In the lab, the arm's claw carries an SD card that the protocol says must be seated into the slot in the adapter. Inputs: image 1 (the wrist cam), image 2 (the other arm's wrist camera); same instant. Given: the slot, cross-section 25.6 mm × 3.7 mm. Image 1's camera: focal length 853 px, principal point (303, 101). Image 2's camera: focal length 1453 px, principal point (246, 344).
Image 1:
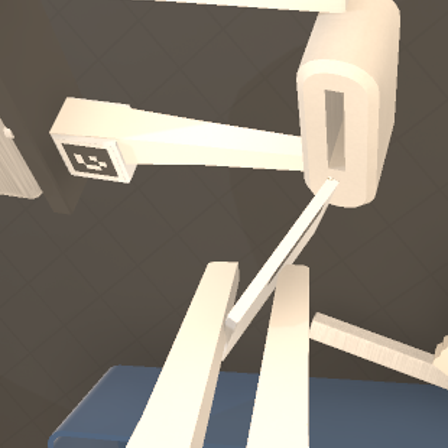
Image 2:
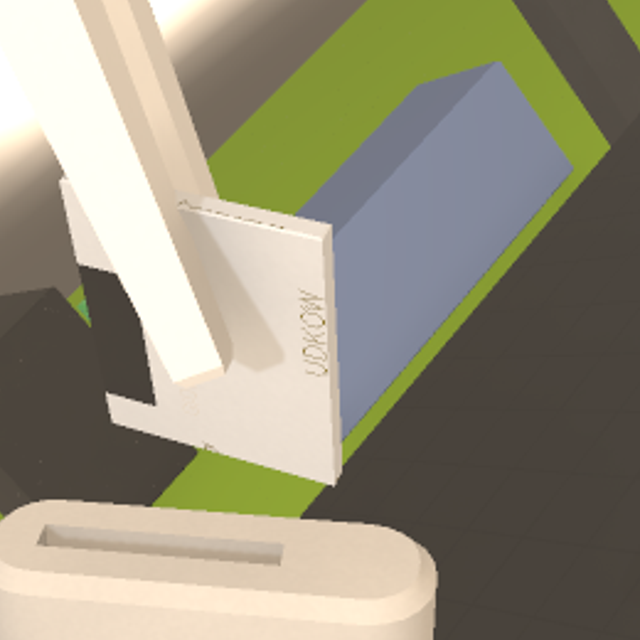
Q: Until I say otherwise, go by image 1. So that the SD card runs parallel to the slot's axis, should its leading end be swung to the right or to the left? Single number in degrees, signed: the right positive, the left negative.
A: -17
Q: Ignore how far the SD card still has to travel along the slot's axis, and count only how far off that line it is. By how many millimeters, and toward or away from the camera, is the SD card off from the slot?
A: 7 mm away from the camera.
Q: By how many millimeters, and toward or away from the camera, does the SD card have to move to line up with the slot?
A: 7 mm toward the camera.
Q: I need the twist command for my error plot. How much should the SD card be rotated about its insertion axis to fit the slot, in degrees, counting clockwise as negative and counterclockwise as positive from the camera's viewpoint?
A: 15°
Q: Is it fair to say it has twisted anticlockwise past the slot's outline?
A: No
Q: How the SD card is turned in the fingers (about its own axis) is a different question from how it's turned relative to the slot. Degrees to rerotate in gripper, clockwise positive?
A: -16°
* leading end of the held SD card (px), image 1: (321, 205)
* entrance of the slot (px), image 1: (335, 132)
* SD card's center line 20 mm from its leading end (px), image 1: (263, 286)
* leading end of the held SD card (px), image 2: (225, 447)
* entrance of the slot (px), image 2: (160, 544)
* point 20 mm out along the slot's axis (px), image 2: (150, 378)
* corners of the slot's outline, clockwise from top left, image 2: (45, 524), (284, 543), (280, 565), (35, 545)
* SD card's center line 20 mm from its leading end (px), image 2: (205, 303)
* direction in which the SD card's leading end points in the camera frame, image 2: [0.08, 0.69, 0.72]
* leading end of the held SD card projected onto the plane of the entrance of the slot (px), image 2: (227, 548)
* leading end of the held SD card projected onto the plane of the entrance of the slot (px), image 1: (337, 154)
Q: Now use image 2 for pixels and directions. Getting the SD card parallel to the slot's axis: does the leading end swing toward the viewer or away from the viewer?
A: toward
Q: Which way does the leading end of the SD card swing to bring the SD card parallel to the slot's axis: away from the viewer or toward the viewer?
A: toward
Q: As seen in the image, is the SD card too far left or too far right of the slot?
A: Too far right
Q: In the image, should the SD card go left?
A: Yes
